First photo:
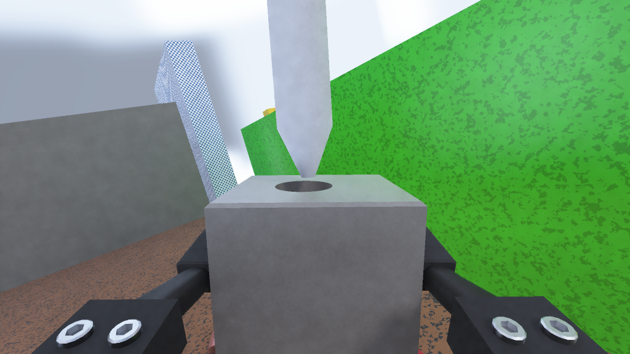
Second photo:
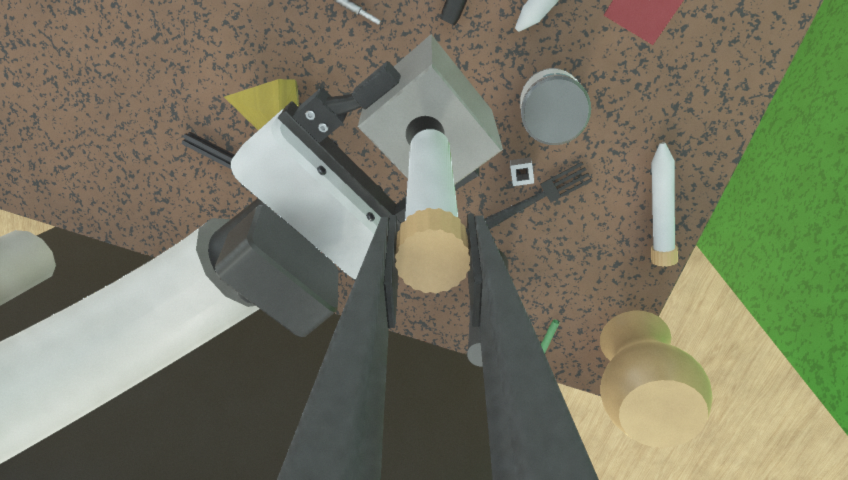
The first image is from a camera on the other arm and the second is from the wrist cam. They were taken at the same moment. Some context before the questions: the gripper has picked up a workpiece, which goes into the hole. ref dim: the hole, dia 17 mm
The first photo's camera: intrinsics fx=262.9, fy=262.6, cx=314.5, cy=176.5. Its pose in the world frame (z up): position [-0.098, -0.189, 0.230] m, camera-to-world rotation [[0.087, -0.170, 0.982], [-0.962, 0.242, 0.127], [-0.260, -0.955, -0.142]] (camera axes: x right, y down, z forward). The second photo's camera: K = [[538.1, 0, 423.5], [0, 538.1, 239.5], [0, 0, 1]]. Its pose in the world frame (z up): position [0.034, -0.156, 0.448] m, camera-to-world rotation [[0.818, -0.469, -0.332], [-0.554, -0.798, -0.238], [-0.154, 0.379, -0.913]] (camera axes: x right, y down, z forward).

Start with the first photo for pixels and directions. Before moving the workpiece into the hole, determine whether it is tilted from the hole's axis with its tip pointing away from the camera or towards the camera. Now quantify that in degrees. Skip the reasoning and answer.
towards, 3°
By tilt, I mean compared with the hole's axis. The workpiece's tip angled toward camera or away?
toward
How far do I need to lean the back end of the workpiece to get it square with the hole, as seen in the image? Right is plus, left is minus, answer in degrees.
3°
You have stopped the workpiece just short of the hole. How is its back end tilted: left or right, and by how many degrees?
Left, 3°
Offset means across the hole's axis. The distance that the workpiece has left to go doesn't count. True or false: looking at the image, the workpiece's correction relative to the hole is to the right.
False
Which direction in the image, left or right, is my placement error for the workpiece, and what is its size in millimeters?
Right, 1.3 mm
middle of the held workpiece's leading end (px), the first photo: [308, 176]
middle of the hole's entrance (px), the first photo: [303, 185]
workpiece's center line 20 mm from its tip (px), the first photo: [303, 109]
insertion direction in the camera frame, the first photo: [0.01, 0.99, 0.16]
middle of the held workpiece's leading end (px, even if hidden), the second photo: [429, 136]
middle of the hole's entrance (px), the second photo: [425, 134]
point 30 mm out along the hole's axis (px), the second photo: [425, 165]
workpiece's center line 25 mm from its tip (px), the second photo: [430, 158]
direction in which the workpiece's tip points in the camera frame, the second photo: [0.00, -0.50, 0.87]
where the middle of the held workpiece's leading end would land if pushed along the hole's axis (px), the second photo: [429, 134]
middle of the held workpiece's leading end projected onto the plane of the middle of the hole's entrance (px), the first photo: [308, 184]
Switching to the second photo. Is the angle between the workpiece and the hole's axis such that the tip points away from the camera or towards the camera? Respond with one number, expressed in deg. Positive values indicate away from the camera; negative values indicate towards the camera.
4
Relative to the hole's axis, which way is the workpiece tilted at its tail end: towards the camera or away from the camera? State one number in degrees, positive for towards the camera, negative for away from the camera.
4
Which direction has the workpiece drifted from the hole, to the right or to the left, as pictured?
It has drifted to the right.
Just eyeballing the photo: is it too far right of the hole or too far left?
It's too far right.
